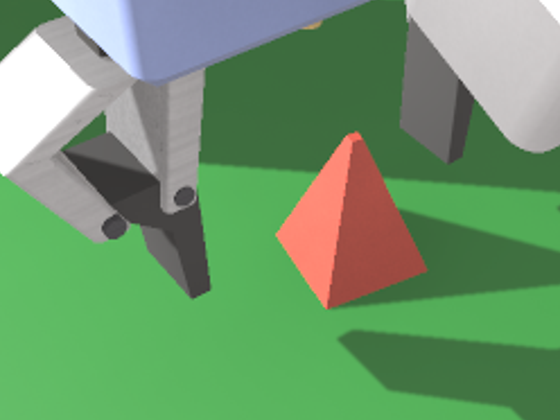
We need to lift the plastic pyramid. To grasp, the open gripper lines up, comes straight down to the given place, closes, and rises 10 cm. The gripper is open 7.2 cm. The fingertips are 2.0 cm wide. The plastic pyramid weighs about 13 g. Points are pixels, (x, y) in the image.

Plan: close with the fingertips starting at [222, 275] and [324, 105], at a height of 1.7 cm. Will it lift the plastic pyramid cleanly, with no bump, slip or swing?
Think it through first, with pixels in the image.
Way in: clear.
The fingers overlap it by 0.3 cm from their tips.
They meet a corner or a slope.
That's too steep for friction to hold.
Answer: No
